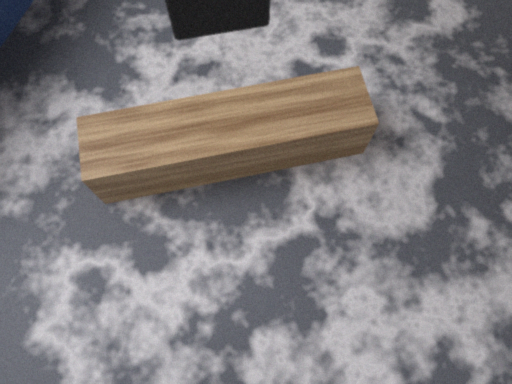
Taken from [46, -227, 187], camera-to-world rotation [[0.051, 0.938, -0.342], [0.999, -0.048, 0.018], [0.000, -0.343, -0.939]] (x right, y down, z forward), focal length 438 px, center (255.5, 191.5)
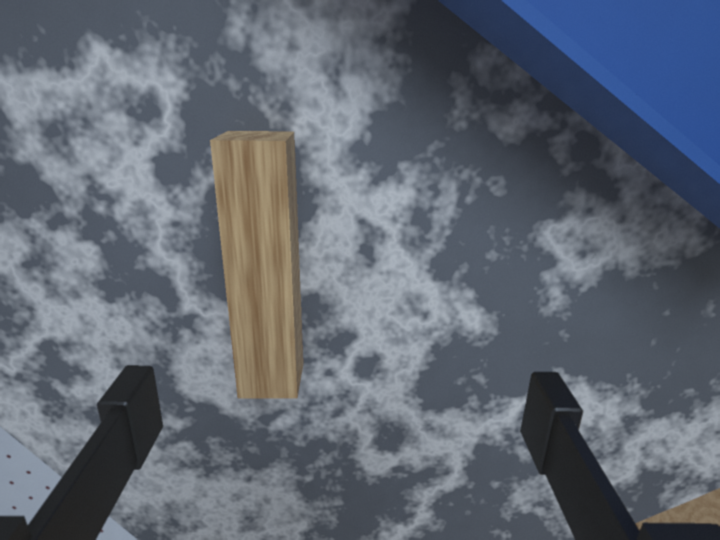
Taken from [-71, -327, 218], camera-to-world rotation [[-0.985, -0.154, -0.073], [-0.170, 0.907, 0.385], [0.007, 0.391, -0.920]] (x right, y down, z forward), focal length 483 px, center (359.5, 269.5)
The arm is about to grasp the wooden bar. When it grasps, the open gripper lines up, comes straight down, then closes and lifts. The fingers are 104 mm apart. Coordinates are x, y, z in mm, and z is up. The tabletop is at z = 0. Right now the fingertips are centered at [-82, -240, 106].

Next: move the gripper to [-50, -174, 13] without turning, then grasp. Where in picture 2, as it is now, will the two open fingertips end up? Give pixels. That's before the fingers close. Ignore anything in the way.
[162, 379] and [367, 382]

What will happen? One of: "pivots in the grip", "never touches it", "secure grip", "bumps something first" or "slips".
secure grip
